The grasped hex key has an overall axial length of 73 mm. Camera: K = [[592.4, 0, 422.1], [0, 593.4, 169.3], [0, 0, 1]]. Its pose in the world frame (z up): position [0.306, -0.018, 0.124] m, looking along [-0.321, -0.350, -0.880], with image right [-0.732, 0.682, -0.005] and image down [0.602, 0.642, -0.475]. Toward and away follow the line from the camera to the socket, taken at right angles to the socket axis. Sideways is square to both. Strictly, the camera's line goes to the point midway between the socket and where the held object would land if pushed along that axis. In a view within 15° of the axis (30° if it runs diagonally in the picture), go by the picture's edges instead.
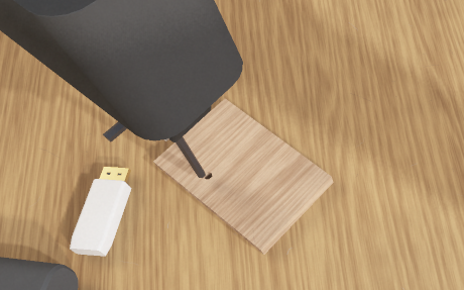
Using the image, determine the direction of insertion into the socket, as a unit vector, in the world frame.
[0.00, 0.00, -1.00]

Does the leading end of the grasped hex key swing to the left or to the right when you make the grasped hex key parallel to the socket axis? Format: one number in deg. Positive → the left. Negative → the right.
-1

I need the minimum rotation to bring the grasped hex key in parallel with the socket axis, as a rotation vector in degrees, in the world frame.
[2, 1, 0]

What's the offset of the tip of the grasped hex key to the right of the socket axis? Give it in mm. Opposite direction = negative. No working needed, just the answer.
-2

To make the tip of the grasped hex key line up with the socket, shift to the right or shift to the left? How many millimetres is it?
2 mm right

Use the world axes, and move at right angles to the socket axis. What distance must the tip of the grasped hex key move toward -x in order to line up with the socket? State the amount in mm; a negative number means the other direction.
2

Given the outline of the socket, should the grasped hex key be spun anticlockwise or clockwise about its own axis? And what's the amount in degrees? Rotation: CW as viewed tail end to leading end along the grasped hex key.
Unclear from this view: somewhere between 28° clockwise and 6° anticlockwise. A closer look or another angle would help.

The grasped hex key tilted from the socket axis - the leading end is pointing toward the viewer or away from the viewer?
Away

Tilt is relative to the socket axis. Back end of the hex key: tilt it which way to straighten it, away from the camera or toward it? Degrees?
Away from the camera, 2°
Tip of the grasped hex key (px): [201, 174]
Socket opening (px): [208, 175]
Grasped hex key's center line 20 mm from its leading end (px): [190, 156]
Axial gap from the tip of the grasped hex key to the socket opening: 4 mm
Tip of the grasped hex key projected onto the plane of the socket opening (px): [204, 178]
